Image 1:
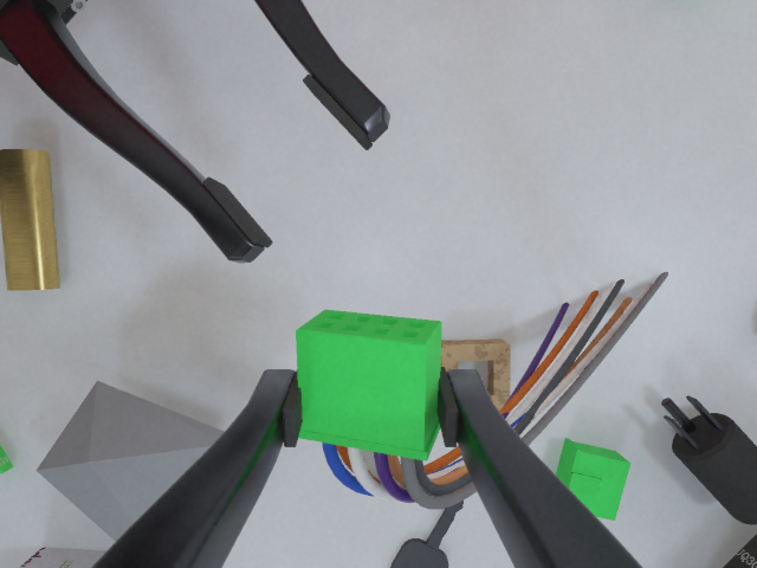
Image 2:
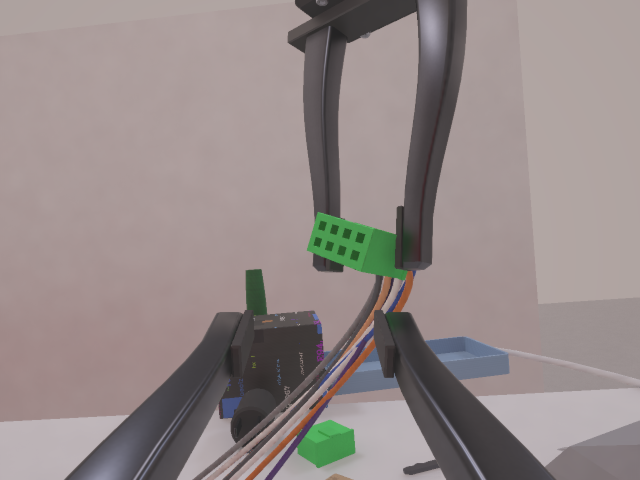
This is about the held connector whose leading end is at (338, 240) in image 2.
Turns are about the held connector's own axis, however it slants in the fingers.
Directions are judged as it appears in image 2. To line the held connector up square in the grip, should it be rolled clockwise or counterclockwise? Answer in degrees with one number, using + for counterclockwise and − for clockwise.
+18.1
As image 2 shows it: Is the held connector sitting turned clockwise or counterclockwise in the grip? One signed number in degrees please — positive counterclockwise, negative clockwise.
-18.1
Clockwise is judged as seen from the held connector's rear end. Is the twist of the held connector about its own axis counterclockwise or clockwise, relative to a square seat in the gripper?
Counterclockwise
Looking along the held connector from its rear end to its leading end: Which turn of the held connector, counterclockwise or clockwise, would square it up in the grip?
Clockwise
